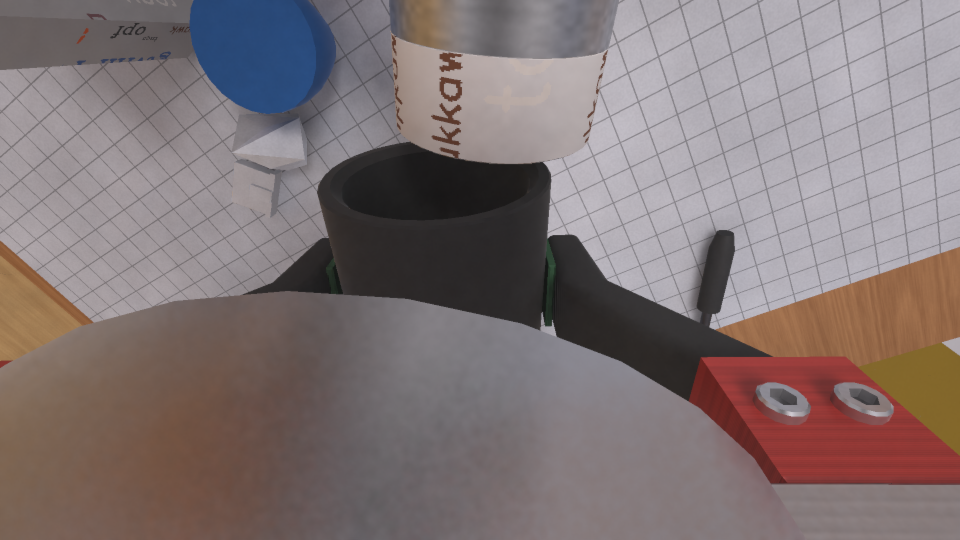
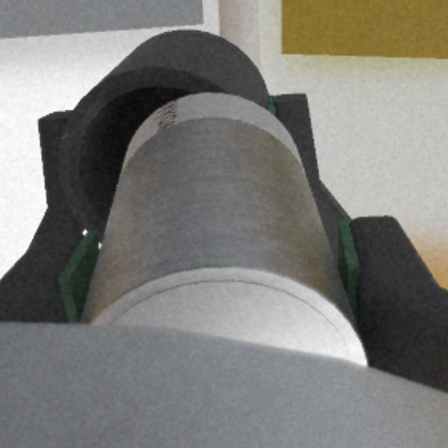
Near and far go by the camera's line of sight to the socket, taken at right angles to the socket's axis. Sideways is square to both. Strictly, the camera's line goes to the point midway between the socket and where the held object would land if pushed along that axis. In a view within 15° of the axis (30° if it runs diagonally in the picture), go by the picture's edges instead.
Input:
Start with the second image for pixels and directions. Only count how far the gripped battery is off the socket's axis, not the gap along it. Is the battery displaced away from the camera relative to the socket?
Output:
No
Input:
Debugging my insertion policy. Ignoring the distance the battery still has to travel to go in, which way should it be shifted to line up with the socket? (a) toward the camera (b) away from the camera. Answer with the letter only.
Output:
b
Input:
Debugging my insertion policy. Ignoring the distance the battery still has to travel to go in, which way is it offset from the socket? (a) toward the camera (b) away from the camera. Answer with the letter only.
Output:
a
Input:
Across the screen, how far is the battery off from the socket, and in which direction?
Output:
9.0 mm to the right
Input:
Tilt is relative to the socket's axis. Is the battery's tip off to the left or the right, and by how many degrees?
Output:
The left, 6°
